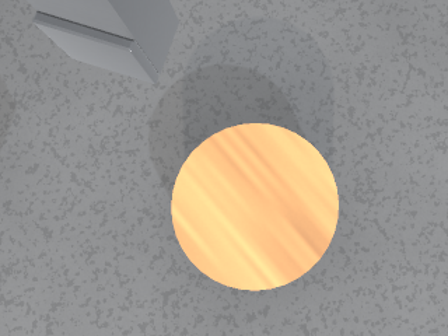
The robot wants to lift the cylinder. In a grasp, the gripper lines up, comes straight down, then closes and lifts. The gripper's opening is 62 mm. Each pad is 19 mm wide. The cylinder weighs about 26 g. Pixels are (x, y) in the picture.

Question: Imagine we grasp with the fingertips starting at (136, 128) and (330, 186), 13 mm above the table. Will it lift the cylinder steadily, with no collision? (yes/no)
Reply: no
